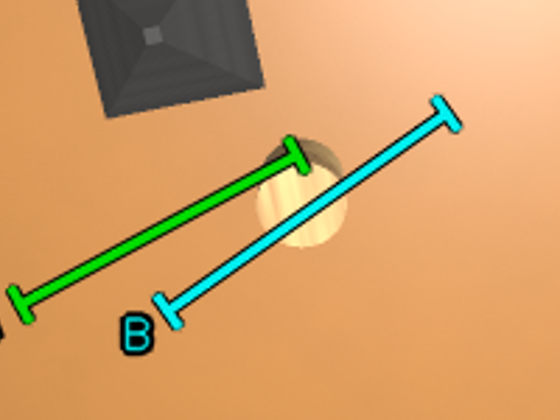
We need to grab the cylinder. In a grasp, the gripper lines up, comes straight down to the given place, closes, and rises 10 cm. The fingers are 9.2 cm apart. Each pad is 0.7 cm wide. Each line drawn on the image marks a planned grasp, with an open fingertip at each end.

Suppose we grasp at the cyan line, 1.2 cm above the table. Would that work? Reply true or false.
true
